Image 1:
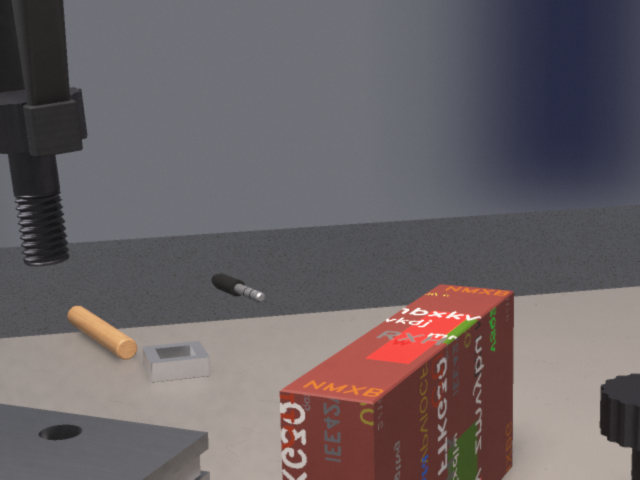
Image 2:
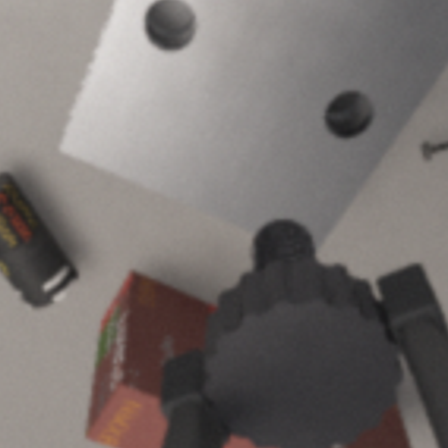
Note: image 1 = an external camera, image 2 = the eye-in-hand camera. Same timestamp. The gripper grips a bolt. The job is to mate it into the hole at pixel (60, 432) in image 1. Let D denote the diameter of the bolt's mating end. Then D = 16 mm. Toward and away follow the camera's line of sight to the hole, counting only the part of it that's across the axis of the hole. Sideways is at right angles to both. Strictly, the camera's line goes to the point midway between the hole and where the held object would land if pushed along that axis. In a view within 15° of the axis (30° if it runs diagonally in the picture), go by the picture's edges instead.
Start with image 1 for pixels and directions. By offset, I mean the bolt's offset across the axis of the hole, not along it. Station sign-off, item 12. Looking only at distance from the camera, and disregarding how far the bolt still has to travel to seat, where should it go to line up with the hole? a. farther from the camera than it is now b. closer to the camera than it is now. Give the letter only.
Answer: a
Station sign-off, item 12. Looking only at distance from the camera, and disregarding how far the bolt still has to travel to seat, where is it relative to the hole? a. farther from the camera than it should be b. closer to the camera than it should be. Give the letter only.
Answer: b
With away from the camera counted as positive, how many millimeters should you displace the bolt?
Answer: 29.8 mm
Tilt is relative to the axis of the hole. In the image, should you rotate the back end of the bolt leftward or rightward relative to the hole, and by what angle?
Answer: Rightward, 4°
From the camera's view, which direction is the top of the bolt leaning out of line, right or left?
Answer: Left
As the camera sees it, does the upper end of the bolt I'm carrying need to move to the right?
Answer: Yes
